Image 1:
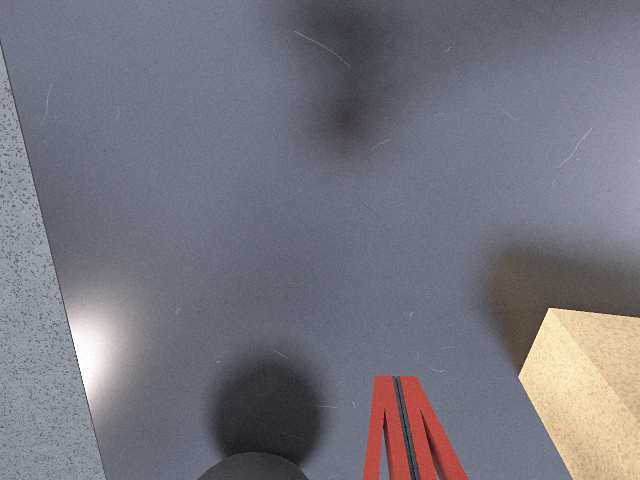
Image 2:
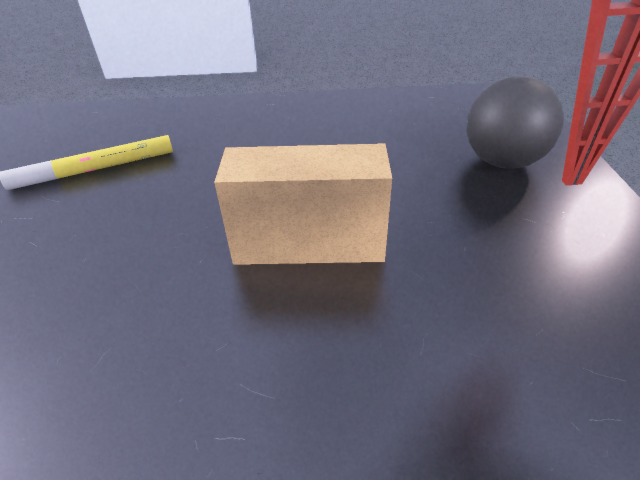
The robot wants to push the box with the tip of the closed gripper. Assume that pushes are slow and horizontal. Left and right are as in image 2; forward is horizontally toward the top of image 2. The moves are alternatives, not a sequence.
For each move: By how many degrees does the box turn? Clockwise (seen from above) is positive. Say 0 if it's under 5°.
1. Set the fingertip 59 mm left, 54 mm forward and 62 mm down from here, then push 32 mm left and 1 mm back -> 0
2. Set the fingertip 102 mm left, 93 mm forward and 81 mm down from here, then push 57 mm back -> 37
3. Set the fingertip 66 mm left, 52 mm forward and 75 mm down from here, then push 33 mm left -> 0
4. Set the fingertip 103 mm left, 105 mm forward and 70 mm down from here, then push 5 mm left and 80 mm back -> 47
